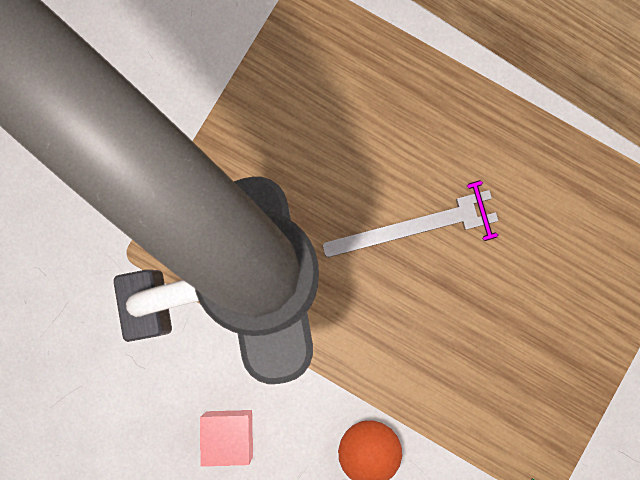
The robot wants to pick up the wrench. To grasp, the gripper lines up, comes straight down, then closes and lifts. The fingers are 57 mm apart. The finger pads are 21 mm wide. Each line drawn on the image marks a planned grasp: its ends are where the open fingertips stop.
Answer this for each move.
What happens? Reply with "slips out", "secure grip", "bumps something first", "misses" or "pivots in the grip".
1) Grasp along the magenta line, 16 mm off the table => misses
